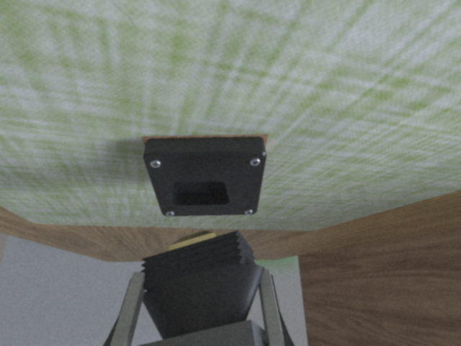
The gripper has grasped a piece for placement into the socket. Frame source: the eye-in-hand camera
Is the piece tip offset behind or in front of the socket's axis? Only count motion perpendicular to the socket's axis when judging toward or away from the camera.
Behind

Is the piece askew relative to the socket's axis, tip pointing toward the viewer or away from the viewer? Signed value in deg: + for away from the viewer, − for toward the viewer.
+3.9

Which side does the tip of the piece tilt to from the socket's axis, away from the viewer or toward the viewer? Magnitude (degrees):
Away, 3.9°

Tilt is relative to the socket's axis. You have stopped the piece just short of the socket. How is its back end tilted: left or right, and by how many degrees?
Right, 4.5°

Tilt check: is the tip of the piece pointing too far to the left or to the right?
left

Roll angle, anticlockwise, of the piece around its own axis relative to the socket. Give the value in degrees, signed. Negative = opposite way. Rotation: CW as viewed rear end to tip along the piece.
+20.8
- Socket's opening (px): (199,194)
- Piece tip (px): (198,239)
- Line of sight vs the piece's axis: 60.1°
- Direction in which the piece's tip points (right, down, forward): [-0.11, -0.73, 0.68]
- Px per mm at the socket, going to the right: 1.9
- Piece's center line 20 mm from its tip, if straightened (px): (196,281)
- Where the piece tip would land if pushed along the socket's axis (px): (200,197)
